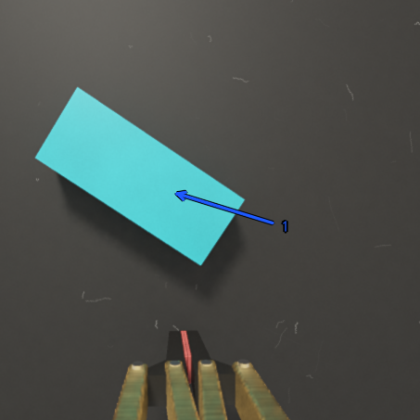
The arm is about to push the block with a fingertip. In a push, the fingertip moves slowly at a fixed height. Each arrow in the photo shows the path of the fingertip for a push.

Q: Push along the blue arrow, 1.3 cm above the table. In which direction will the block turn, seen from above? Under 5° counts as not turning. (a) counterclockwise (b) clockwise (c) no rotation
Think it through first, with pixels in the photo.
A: The push goes from (272, 223) to (177, 193).
In the photo, it goes mostly left.
The center of mass is at (142, 182).
The push's line passes through the center of mass.
Pushing left, through the center of mass, slides it with almost no turn.
Answer: c
